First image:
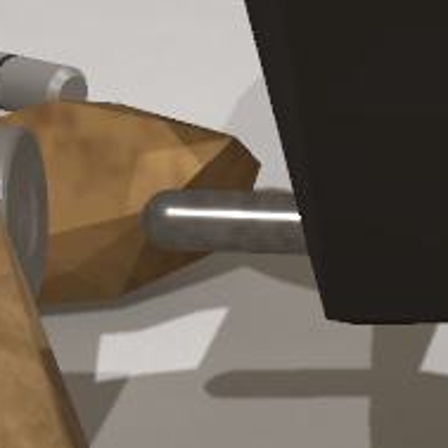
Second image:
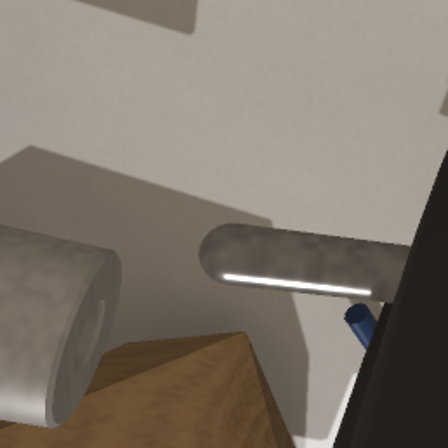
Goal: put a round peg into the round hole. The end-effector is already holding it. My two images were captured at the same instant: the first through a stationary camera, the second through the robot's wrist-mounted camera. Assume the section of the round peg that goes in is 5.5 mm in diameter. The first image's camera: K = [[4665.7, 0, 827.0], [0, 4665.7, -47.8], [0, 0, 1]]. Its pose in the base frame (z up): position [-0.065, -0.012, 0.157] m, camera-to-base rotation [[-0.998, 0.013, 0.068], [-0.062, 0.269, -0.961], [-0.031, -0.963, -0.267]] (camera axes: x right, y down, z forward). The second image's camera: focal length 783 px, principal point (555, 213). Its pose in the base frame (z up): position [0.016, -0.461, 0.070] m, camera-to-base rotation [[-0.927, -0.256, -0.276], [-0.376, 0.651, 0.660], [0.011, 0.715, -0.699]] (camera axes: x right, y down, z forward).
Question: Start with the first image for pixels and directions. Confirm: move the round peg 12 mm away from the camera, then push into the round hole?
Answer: No. That move goes the wrong way. Tilt the round peg's tail end 3° up in the image and 6° toward the camera, pivoting on its tip. Move the round peg 12 mm toward the camera. Then guide it straight in.
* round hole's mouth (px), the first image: (27, 218)
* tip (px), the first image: (141, 218)
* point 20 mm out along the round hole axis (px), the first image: (255, 216)
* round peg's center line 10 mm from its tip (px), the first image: (253, 222)
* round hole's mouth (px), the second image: (89, 337)
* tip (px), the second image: (199, 250)
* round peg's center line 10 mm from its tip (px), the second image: (319, 264)
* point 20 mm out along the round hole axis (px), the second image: (314, 381)
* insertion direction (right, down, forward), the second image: [-0.93, -0.26, -0.28]
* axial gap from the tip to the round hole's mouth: 7 mm
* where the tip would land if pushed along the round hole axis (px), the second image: (106, 228)
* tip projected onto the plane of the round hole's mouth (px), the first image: (59, 218)
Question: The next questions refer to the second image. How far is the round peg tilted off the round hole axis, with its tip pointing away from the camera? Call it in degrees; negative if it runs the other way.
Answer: 2
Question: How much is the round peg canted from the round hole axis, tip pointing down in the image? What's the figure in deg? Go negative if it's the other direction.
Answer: 7
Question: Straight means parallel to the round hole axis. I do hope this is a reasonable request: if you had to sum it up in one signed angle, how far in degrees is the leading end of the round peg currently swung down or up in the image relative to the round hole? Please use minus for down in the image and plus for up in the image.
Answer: -7°
